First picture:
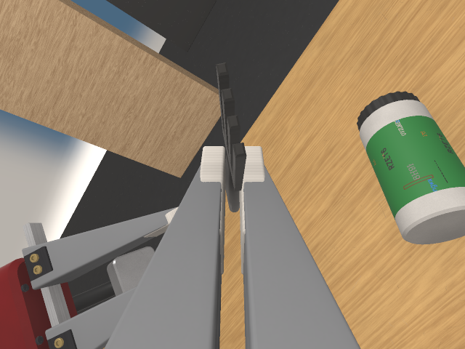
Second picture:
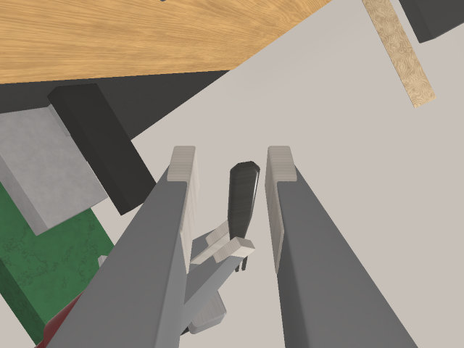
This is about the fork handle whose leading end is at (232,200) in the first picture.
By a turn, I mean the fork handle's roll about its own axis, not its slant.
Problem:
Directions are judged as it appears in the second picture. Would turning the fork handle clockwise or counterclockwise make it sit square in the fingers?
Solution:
counterclockwise
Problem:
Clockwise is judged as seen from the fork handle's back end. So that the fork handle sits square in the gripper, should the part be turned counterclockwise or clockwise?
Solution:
clockwise
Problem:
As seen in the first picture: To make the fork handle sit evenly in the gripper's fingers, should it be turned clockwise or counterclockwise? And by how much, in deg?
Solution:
11° clockwise
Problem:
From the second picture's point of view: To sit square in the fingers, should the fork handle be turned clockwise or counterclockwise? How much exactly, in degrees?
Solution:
11° counterclockwise
